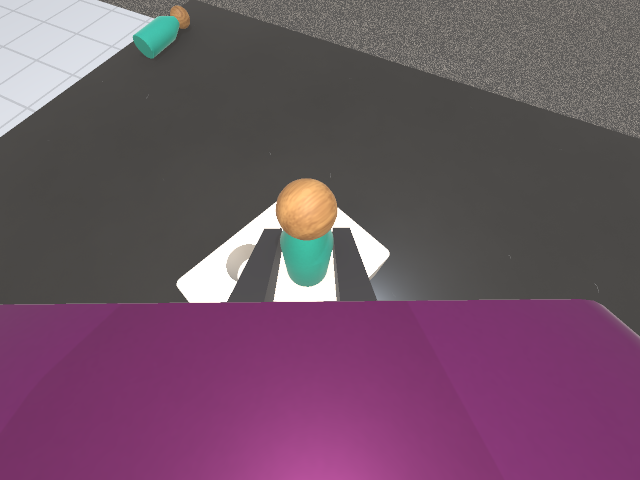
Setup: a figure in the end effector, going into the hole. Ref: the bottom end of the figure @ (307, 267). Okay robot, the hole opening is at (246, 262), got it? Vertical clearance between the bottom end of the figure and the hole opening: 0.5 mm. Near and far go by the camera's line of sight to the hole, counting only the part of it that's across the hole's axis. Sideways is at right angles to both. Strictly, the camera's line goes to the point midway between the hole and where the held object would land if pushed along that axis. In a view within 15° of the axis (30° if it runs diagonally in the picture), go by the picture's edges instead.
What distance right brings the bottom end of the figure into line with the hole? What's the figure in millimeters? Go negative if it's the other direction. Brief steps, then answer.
Lower end at (307, 267), hole at (246, 262)
Gap along the axis ≈ 0.5 mm
Pushed straight in, it lands at (307, 267)
Its miss has a component of 52.1 px right
Scale that way ≈ 2.14 px/mm
Offset = 52.1 / 2.14 = 24.3 mm
Final answer: -24.3

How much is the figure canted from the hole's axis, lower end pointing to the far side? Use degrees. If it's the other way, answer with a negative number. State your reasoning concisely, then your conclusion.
Lower end at (307, 267)
50 mm back along its center line: (306, 215)
If it were straight, that would be at (299, 214)
The difference has a component of 3.5 px to the near side
At about 3.08 px/mm, that's 3.5 / 3.08 = 1.1 mm
Its rear end leans asin(1.1 / 50) = 1° that way, so its lower end points to the far side
Final answer: 1

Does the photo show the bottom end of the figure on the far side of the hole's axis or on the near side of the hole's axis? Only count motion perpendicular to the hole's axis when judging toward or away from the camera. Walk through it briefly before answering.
Lower end at (307, 267), hole at (246, 262)
Gap along the axis ≈ 0.5 mm
Pushed straight in, it lands at (307, 267)
Its miss has a component of 31.3 px to the near side
Scale that way ≈ 1.97 px/mm
Offset = 31.3 / 1.97 = 15.9 mm
Final answer: near side

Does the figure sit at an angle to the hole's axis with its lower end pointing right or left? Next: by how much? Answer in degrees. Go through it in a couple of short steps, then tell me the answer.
Lower end at (307, 267)
50 mm back along its center line: (306, 215)
If it were straight, that would be at (299, 214)
The difference has a component of 6.1 px right
At about 3.39 px/mm, that's 6.1 / 3.39 = 1.8 mm
Its rear end leans asin(1.8 / 50) = 2° that way, so its lower end points left
Final answer: left, 2°
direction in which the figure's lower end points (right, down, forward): [-0.04, 0.40, 0.92]
